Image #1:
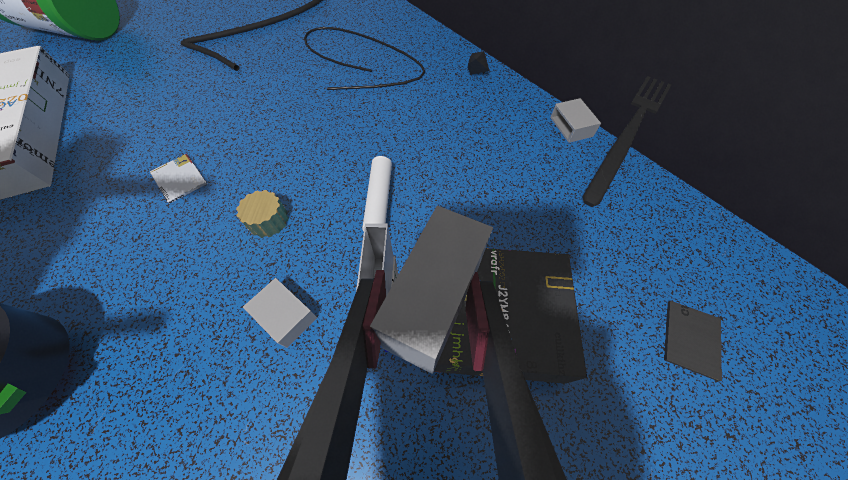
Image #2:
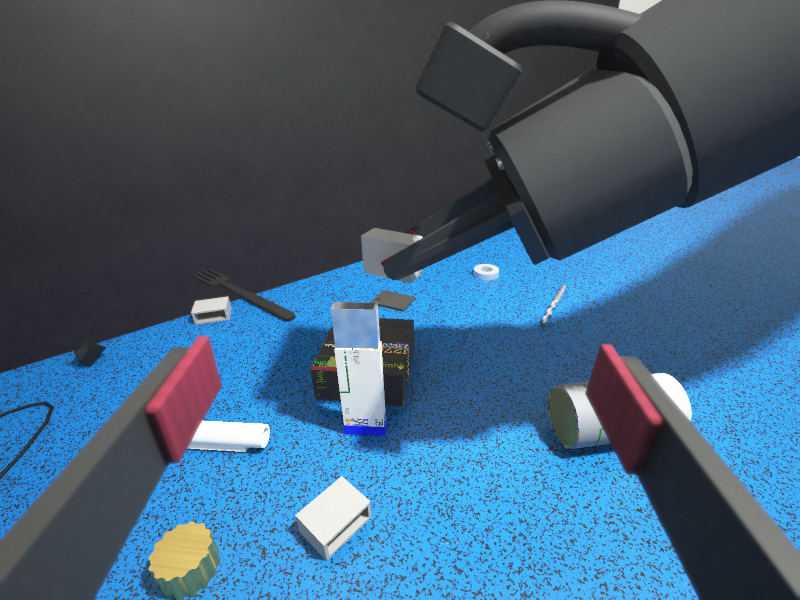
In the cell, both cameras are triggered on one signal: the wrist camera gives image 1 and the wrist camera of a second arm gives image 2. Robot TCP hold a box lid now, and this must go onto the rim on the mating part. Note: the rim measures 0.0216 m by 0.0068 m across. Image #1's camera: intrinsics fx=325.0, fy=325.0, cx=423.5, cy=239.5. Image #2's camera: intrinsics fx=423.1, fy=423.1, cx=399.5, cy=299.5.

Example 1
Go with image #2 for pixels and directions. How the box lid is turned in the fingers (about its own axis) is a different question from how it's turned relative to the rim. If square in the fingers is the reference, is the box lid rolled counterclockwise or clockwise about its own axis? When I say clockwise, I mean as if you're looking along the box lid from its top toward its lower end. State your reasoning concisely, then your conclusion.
Across its lower end, its midline runs from (370, 268) to (416, 278)
Square in the fingers, that would run from (366, 272) to (419, 273)
So it's rolled about 24° clockwise
Answer: clockwise
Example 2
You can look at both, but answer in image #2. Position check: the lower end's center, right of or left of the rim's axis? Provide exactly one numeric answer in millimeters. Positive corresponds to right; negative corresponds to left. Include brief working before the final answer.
Lower end at (392, 273), rim at (354, 305)
Gap along the axis ≈ 9.0 mm
Pushed straight on, it lands at (393, 289)
Its miss has a component of 39.9 px right
Scale that way ≈ 2.04 px/mm
Offset = 39.9 / 2.04 = 19.6 mm
Answer: 19.6
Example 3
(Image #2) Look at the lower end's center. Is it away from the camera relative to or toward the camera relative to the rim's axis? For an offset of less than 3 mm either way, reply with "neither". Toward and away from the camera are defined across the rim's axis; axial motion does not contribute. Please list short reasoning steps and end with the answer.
Image #2: lower end at (392, 273), rim at (354, 305)
Image #1: lower end at (433, 306), rim at (372, 256)
Let g be the gap along the axis, d the offset away from image #2's camera, and s the offset to the right in image #2
s ≈ 19.6 mm
In image #2 it looks 14.3 mm out along the axis: 0.86 g + 0.5 d - 0.03 s = 14.3
In image #1 it looks 9.8 mm across the axis (right is positive): 0.98 d - 0.2 s = 9.8
Solving: g = 9.2 mm, d = 14.0 mm
Answer: away
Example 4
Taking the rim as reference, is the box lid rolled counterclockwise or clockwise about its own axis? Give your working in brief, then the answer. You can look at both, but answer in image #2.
Across its lower end, its midline runs from (370, 268) to (416, 278)
Matched to the rim, that would run from (366, 272) to (419, 273)
So it's rolled about 24° clockwise
Answer: clockwise
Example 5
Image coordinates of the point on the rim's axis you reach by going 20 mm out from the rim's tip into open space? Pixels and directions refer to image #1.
(360, 217)
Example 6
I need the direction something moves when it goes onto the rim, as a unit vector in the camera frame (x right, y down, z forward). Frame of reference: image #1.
[0.00, 0.49, 0.87]
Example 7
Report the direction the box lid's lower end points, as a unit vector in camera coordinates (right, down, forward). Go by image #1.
[0.00, 0.48, 0.88]
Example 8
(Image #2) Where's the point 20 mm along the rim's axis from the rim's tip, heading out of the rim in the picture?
(350, 267)
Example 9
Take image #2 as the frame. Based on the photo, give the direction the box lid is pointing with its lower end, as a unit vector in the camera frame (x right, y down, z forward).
[0.02, 0.87, 0.50]
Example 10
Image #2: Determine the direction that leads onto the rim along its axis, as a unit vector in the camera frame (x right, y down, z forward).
[0.03, 0.87, 0.50]
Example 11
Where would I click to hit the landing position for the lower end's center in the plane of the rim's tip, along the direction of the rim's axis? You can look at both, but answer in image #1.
(432, 317)
